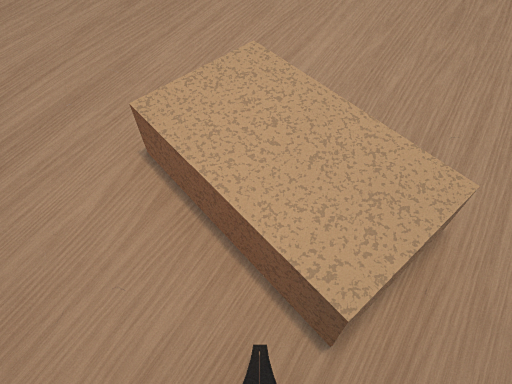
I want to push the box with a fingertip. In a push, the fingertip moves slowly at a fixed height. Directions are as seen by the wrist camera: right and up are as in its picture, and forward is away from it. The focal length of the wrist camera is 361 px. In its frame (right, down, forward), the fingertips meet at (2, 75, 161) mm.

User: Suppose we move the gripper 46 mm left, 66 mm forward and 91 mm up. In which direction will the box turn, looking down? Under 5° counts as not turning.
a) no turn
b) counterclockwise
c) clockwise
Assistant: c
